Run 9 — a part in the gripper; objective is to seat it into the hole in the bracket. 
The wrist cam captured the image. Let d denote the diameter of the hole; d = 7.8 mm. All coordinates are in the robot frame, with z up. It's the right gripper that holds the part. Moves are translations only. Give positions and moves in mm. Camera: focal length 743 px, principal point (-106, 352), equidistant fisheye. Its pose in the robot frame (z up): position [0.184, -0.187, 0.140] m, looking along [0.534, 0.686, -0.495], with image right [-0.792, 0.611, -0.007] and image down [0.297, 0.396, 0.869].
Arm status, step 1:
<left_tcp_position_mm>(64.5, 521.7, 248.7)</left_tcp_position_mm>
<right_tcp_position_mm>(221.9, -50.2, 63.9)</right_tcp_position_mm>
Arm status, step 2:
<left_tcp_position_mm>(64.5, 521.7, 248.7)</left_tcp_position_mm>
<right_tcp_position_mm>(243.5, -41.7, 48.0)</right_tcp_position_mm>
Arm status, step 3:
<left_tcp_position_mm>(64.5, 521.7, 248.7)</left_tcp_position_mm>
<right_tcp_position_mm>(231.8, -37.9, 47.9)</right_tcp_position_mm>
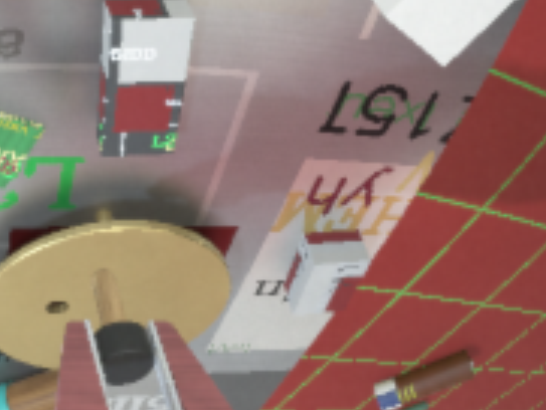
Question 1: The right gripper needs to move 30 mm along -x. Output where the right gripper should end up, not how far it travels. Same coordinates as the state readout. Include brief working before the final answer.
Now at (231.8, -37.9, 47.9)
Move by (-30.0, 0.0, 0.0)
x: 231.8 - 30.0 = 201.8
y: -37.9 + 0.0 = -37.9
z: 47.9 + 0.0 = 47.9
Answer: (201.8, -37.9, 47.9)
